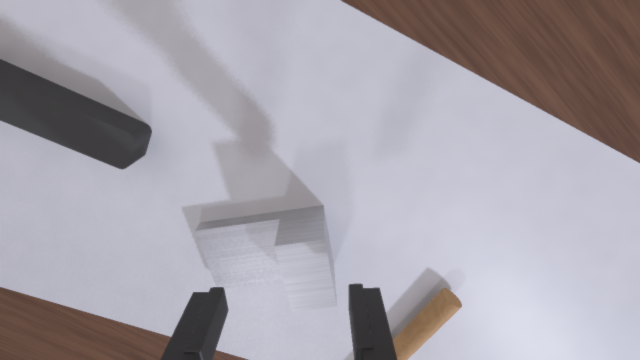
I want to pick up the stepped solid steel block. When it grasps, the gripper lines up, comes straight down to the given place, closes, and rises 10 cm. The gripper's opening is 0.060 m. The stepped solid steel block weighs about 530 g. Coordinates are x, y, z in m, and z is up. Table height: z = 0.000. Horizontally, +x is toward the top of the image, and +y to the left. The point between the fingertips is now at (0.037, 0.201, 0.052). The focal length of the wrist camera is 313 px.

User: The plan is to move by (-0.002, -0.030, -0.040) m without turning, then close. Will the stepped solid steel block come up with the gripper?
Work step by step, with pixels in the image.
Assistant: Open fingertips: (293, 251) and (391, 249)
Their height above the table: 0.012 m
Way in: a finger hits the stepped solid steel block at (280, 267).
Answer: No.

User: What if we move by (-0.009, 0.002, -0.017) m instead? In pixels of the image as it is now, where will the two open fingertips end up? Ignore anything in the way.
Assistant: (232, 287) and (340, 284)

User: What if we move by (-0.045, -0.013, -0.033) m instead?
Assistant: (268, 311) and (360, 309)
